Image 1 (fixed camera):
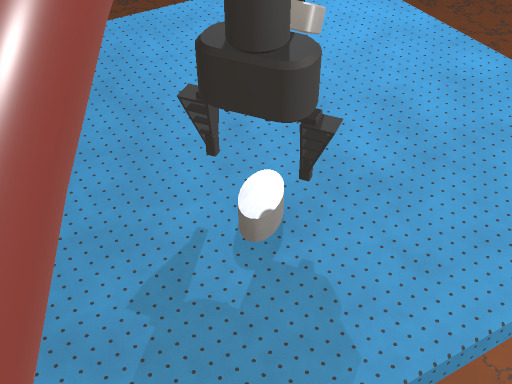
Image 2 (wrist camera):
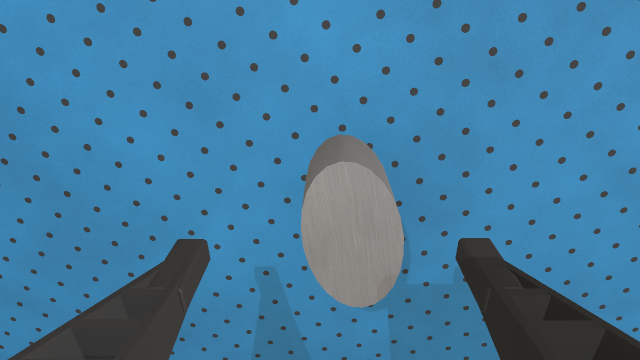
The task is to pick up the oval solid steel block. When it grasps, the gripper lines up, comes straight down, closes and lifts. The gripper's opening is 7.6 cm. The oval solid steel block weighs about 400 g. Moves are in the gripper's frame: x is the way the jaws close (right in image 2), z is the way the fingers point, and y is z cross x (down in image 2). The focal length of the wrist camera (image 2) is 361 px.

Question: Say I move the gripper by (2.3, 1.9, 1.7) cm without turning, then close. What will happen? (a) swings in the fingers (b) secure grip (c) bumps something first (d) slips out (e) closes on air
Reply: e

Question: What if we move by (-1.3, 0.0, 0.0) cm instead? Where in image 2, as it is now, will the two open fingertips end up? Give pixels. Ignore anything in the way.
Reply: (167, 249) and (412, 249)
